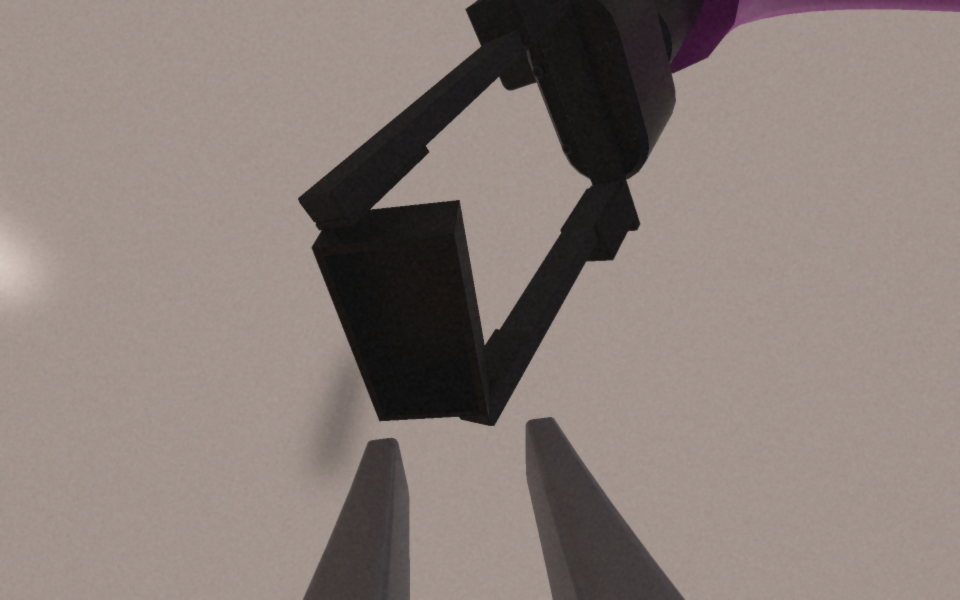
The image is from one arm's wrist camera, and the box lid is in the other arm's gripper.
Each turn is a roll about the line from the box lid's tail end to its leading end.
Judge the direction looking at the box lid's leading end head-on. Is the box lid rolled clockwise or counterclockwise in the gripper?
Clockwise
